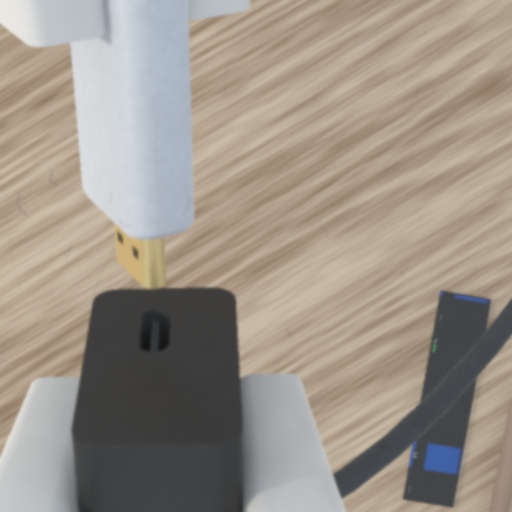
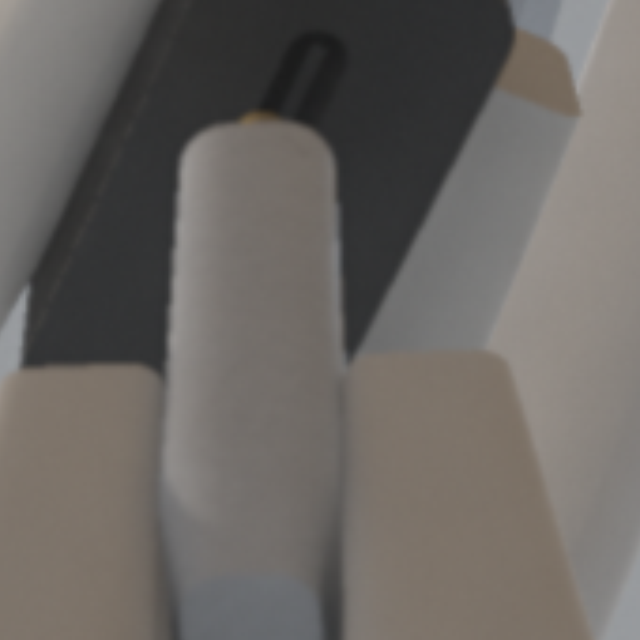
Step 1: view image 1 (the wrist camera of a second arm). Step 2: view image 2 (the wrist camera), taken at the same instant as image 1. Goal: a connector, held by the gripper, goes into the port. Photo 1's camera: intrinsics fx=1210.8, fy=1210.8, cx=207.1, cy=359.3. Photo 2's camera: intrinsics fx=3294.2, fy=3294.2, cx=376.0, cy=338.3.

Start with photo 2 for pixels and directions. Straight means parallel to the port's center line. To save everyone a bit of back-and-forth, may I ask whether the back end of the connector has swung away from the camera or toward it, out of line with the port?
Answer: Away

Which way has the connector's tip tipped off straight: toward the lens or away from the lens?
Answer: Toward the lens, by 2°.

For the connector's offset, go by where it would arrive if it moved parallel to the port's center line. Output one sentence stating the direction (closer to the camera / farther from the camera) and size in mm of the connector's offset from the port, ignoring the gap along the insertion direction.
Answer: The connector is 1 mm farther from the camera.

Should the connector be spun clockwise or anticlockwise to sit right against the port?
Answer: clockwise

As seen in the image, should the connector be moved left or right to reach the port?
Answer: Right
